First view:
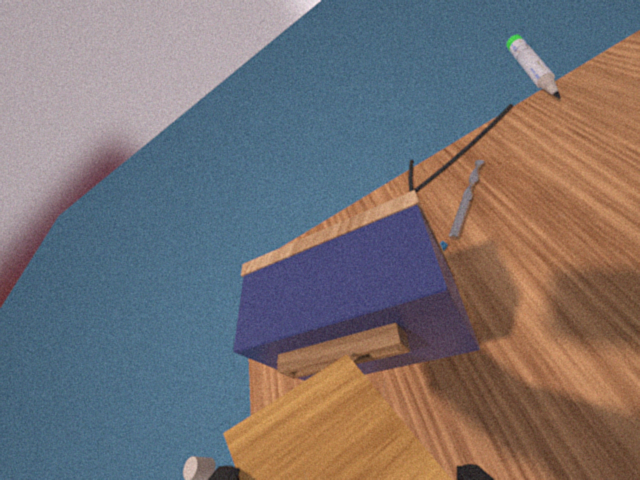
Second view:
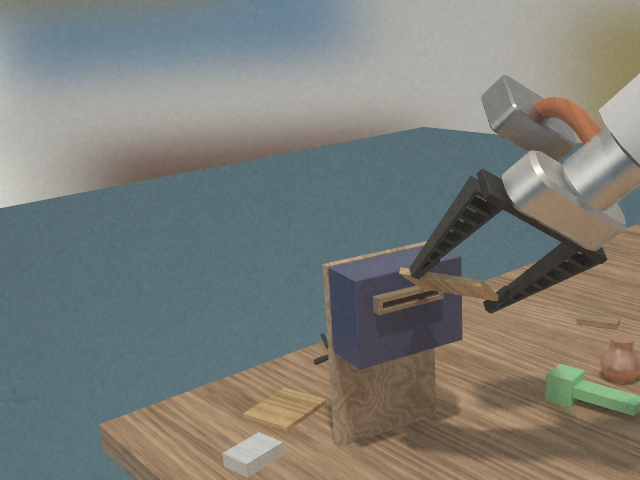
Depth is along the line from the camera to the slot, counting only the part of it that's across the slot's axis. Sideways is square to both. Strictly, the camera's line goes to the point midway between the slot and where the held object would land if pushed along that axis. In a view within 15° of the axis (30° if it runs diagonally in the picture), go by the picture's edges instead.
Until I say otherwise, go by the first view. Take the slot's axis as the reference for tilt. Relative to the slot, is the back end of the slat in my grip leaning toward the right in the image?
Yes
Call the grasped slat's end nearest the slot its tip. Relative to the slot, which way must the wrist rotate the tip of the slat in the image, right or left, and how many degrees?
Right, 31 degrees
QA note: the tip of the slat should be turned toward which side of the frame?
Right
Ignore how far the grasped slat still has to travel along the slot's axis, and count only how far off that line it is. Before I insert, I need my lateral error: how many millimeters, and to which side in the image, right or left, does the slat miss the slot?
19.9 mm, left
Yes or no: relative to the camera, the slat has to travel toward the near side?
No
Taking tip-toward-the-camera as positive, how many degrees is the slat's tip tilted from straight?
-16 degrees
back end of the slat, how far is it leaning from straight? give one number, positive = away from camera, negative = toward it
-16°
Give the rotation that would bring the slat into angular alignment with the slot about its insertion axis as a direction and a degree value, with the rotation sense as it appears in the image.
anticlockwise 32 deg
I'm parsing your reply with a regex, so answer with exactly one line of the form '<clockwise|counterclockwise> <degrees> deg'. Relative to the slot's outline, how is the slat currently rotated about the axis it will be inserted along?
clockwise 32 deg
